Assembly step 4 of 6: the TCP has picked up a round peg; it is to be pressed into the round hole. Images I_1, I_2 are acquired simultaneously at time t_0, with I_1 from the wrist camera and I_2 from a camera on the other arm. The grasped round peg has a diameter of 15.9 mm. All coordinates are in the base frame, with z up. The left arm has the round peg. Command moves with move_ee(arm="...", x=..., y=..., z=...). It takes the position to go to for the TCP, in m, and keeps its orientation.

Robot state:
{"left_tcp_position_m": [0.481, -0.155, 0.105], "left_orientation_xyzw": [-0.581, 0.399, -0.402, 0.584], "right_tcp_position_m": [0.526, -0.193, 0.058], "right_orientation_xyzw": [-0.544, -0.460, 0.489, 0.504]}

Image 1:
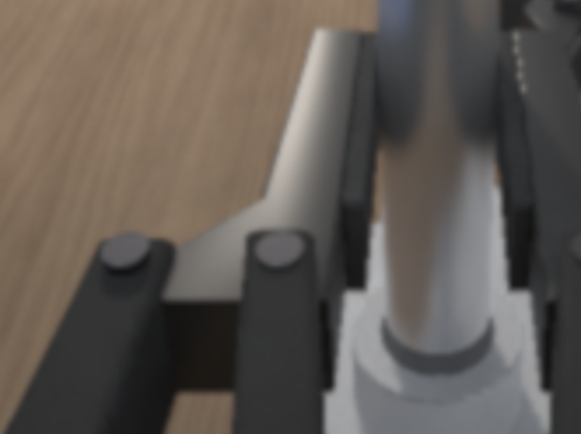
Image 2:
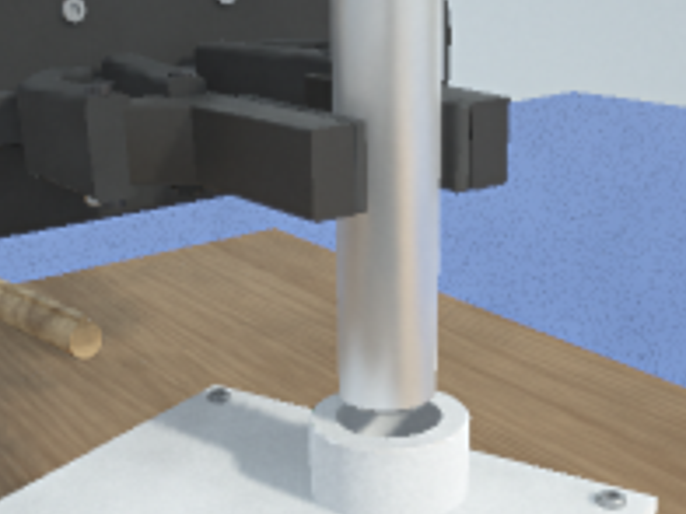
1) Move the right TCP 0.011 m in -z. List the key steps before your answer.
Now at [0.526, -0.193, 0.058]
Move by [0.000, 0.000, -0.011]
x: 0.526 + 0.000 = 0.526
y: -0.193 + 0.000 = -0.193
z: 0.058 - 0.011 = 0.047
Final answer: move_ee(arm="right", x=0.526, y=-0.193, z=0.047)
